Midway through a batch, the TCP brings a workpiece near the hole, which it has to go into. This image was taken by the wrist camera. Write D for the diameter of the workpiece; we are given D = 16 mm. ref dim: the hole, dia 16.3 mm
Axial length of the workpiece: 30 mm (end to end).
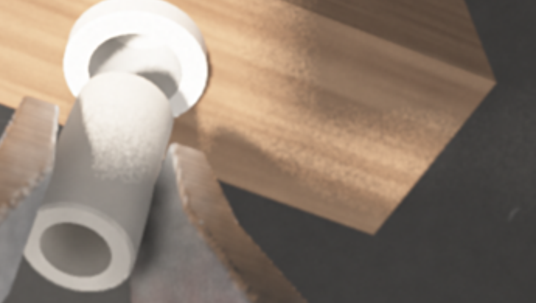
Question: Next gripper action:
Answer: Tilt the workpiece's back end 7.6 deg to the right, pivoting on its tip. Move the workpiece 0.9 mm to the right. Then slide it straight in.

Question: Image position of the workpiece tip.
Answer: (123, 113)

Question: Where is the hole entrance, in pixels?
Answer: (134, 72)

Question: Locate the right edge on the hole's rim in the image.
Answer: (182, 78)

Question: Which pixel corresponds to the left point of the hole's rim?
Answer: (87, 65)

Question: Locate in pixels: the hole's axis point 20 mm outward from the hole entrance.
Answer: (124, 152)

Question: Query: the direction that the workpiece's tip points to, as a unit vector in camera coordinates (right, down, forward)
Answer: [0.22, -0.51, 0.83]

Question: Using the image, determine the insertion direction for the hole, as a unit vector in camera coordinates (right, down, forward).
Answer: [0.09, -0.55, 0.83]

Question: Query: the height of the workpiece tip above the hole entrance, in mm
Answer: 10.6 mm

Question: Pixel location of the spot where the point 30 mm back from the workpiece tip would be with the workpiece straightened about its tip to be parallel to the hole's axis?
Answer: (104, 259)

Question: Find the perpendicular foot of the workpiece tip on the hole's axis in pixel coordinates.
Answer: (129, 112)

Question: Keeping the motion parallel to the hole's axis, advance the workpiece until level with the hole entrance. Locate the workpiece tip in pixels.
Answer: (129, 72)
